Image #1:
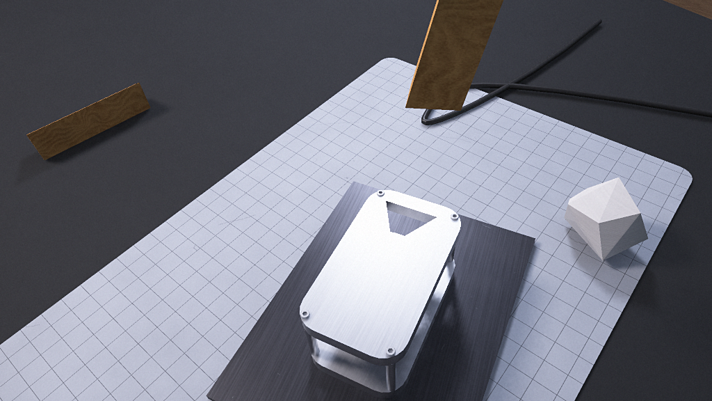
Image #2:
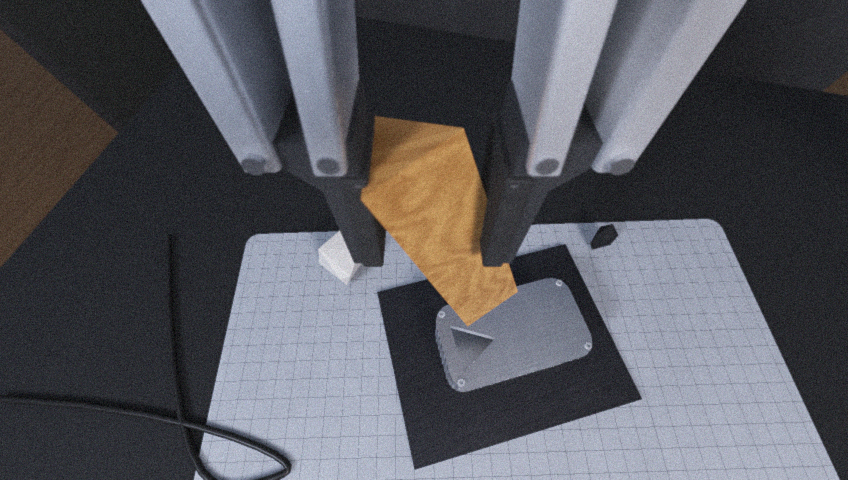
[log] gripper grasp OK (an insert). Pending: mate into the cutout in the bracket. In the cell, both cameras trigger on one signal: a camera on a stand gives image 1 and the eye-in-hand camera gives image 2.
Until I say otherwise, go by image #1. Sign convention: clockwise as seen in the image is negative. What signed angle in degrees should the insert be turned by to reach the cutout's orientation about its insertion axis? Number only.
14.8
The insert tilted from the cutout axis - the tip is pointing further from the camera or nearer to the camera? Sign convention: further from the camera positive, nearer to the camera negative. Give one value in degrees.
-12.8
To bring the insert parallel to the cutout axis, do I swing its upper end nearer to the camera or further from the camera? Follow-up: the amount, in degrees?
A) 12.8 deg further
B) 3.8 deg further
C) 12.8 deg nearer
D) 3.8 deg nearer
C
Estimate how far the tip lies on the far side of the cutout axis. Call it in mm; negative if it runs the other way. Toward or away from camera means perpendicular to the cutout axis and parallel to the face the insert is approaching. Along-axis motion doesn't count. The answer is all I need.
-3
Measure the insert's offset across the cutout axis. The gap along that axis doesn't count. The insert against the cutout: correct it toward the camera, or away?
away
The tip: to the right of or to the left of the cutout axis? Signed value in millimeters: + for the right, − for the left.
+8
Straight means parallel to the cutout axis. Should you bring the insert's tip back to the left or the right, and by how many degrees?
The right, 15.2°
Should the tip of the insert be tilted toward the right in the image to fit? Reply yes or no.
yes
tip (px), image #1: (425, 100)
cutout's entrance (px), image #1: (404, 219)
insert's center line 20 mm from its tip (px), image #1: (440, 56)
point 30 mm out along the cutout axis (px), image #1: (405, 182)
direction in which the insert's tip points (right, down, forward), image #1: [-0.22, 0.78, 0.58]
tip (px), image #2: (482, 295)
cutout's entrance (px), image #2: (469, 344)
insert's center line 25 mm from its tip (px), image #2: (470, 273)
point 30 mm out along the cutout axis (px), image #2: (475, 336)
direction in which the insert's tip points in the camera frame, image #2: [0.34, 0.49, 0.80]
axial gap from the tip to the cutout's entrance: 84 mm
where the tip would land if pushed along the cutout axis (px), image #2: (465, 331)
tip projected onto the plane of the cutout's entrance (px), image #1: (419, 224)
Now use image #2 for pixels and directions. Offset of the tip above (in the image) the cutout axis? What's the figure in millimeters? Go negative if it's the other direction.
+9
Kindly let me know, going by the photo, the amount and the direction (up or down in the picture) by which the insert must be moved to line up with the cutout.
Down, 9 mm
